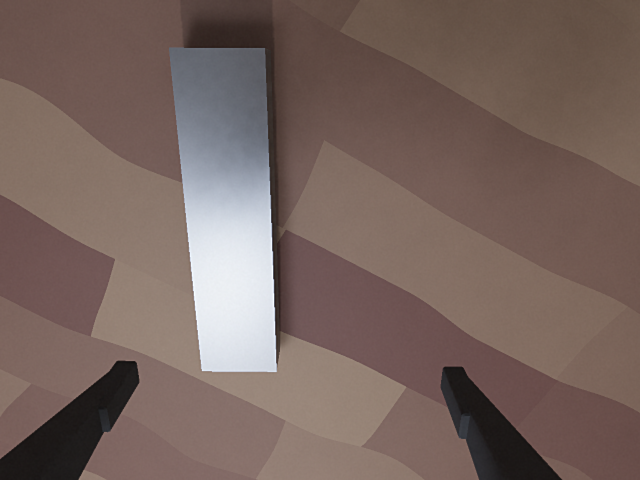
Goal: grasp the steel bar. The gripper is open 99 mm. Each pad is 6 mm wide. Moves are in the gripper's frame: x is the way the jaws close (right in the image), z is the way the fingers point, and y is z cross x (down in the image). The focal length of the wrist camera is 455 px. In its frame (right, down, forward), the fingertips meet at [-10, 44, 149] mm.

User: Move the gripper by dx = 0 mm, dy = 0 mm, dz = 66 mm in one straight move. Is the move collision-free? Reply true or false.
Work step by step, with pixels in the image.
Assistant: Path of the gripper's tip: [289, 374] to [300, 286]
Height above the table: 94 mm to 28 mm
Nothing is in the way.
Answer: true

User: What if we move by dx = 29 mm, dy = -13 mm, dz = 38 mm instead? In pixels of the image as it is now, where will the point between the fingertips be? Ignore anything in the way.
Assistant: [369, 287]

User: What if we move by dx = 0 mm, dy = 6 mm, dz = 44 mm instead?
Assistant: [297, 323]

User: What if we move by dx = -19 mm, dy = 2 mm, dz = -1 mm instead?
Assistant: [231, 379]

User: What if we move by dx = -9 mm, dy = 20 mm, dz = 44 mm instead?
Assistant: [276, 349]

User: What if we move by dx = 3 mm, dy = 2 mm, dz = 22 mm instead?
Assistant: [303, 342]

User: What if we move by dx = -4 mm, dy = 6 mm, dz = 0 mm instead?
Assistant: [276, 388]
